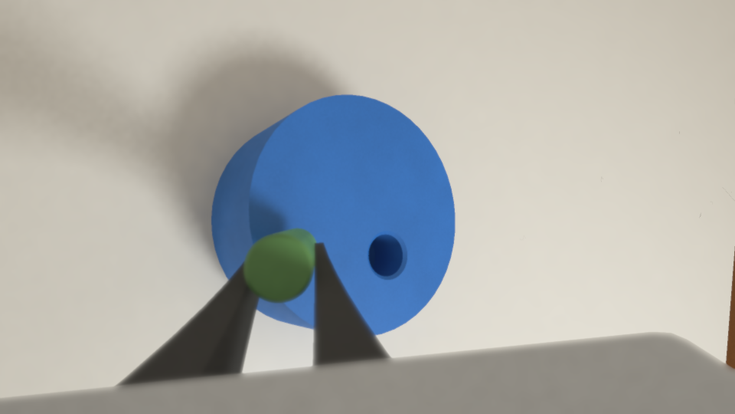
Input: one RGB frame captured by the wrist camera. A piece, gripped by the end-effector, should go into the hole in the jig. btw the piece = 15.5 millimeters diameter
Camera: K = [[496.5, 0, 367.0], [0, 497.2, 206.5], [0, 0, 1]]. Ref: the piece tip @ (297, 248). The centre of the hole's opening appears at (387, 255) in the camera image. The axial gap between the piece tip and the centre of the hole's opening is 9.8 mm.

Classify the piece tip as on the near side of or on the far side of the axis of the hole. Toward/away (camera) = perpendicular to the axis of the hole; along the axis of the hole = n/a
near side
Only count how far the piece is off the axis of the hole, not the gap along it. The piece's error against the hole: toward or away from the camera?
Toward
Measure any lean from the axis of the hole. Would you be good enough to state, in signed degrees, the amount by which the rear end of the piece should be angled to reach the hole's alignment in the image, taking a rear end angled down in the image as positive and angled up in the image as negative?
-4°
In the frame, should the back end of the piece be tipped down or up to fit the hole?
up
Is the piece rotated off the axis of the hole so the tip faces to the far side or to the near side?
far side
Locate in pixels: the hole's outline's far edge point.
(404, 254)
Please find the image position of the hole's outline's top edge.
(386, 234)
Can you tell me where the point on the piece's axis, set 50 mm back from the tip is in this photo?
(288, 257)
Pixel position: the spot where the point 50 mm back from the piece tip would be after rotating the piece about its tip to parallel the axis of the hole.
(366, 243)
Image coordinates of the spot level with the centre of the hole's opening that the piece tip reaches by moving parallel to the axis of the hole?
(286, 248)
